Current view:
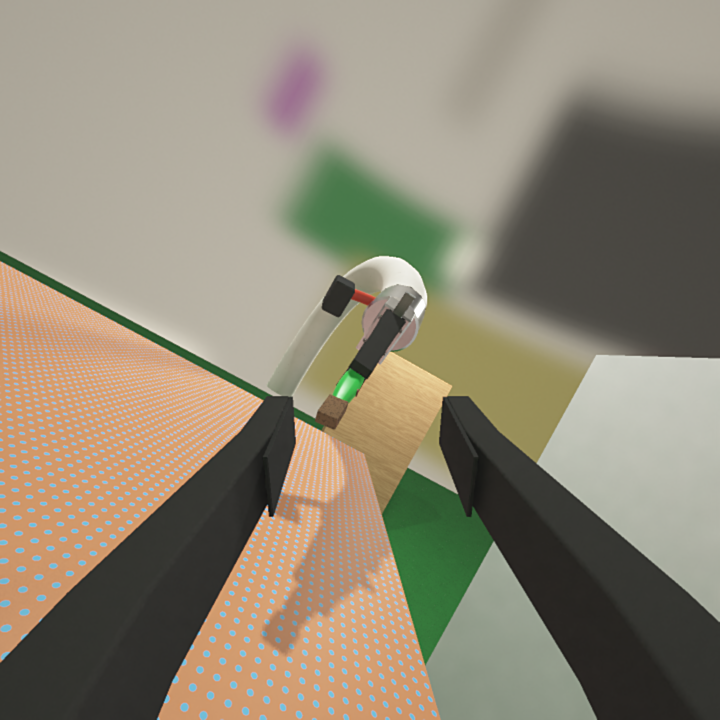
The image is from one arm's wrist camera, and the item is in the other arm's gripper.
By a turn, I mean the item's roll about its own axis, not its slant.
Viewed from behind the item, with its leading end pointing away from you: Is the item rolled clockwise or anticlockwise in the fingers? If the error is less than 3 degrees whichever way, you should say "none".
Clockwise
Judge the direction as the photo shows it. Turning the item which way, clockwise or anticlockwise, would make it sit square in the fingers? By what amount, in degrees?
14 degrees clockwise
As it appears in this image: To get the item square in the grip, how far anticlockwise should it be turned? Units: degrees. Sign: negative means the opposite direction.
-14
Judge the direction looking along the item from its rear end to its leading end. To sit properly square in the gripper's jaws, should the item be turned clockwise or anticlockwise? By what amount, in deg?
14 degrees anticlockwise
